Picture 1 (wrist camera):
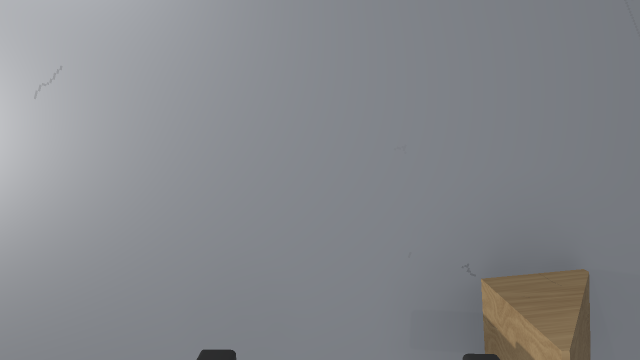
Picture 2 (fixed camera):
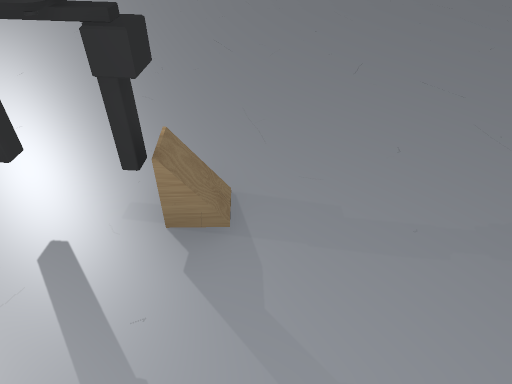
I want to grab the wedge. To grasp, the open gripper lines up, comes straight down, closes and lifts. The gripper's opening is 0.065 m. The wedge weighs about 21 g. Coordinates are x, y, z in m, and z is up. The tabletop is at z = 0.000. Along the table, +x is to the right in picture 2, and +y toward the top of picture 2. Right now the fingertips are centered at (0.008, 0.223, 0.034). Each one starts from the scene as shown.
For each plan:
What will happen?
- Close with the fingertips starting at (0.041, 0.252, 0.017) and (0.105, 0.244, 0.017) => The fingers miss it, and close on air.
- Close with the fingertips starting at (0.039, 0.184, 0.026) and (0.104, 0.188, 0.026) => The fingers miss it, and close on air.
